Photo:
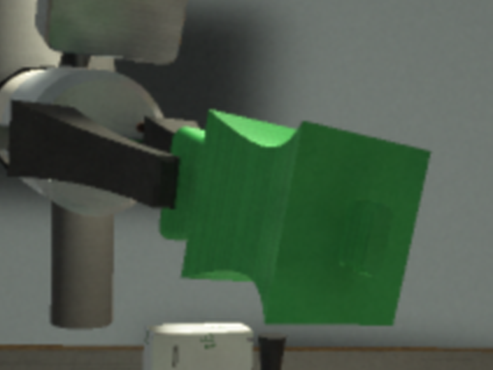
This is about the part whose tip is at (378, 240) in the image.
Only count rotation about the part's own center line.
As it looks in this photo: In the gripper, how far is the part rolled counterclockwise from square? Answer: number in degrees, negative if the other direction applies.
-4
